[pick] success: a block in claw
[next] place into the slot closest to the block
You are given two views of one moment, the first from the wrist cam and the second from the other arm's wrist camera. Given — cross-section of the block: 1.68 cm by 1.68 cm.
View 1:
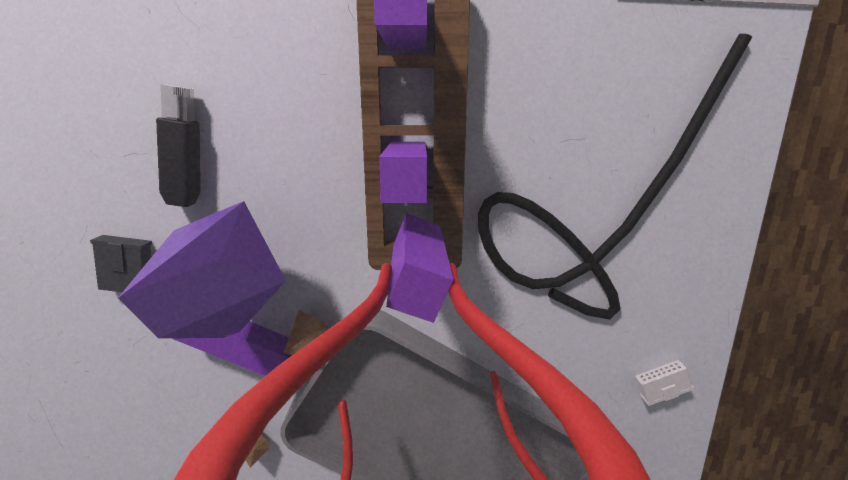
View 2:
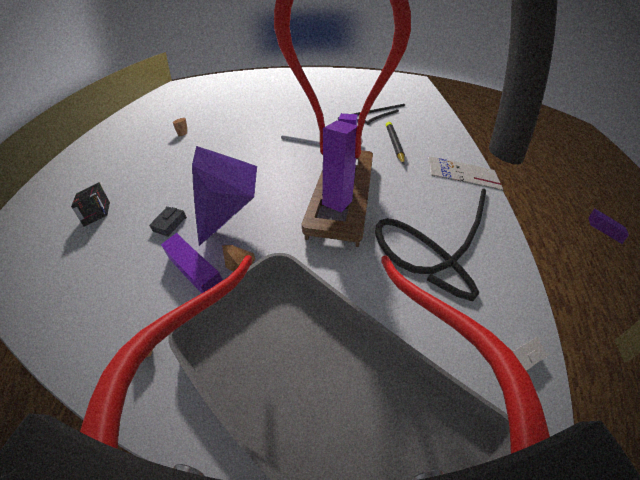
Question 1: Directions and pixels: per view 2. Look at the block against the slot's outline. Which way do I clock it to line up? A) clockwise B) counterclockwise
B

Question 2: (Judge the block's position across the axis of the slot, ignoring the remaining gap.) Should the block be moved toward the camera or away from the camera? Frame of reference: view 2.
away from the camera

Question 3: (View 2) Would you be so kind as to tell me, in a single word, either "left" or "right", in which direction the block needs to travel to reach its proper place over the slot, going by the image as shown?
left

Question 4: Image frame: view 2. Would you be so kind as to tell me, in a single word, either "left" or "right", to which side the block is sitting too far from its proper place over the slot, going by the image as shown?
right

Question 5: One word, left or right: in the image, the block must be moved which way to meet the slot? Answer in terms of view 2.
left

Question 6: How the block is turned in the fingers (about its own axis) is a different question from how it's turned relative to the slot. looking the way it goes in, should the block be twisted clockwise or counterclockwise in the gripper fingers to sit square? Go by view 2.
counterclockwise

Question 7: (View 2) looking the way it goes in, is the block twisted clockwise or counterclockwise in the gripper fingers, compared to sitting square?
clockwise
